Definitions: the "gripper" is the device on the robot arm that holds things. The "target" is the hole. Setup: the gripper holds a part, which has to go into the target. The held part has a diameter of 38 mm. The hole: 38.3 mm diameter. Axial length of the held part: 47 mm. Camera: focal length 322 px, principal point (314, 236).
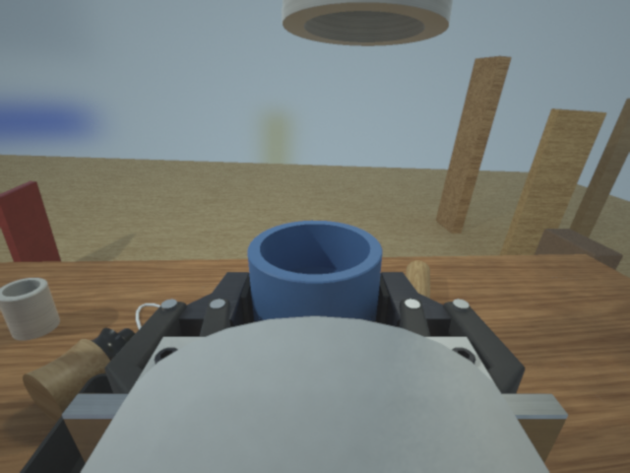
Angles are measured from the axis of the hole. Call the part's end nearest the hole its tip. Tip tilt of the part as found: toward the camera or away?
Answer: As found, the tip is tilted 5° toward the camera.

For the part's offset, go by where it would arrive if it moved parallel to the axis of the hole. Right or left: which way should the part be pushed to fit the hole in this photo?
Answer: It should be pushed to the left.

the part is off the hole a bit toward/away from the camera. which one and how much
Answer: toward, 10.2 mm

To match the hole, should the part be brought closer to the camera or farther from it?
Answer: Farther

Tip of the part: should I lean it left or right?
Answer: Right.

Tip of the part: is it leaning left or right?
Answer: Left.

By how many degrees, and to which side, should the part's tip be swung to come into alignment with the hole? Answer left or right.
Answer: 2 degrees, right
